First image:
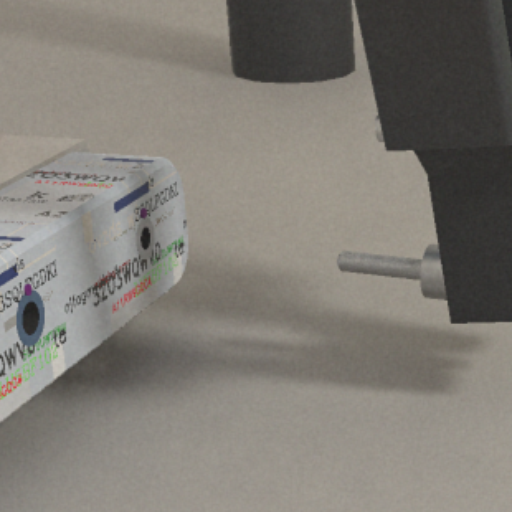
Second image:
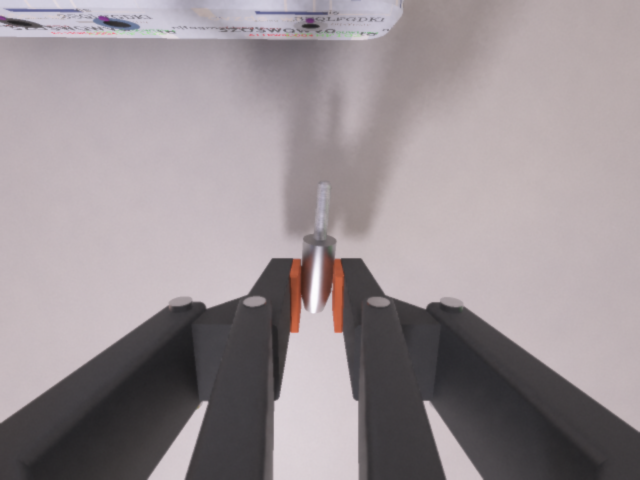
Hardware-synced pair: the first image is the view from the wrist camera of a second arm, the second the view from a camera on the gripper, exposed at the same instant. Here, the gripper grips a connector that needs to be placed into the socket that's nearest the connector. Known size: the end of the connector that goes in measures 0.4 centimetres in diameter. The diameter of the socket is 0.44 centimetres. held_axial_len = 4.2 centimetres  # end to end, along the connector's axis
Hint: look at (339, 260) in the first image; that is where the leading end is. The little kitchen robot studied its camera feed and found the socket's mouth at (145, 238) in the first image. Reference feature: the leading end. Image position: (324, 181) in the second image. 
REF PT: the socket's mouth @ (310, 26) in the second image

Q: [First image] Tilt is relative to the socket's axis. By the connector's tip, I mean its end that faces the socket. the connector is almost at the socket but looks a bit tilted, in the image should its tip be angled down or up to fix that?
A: its tip should be angled down.

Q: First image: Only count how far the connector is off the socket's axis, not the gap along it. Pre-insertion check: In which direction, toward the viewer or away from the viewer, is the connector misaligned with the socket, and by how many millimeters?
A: Away from the viewer, 5 mm

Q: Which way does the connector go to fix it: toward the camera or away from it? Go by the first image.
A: Toward the camera, 5 mm.

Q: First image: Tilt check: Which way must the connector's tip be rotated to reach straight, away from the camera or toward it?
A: The tip must be rotated 3.4° toward the camera.

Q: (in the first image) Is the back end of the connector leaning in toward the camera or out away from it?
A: toward
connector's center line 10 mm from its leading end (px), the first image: (389, 266)
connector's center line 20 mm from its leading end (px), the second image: (319, 245)
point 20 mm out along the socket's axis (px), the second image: (310, 117)
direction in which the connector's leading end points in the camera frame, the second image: [0.08, -0.93, -0.36]
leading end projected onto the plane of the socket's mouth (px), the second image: (326, 30)
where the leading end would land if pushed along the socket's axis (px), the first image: (155, 248)

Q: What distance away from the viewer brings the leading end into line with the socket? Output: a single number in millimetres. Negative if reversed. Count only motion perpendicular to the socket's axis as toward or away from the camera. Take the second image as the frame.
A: -3
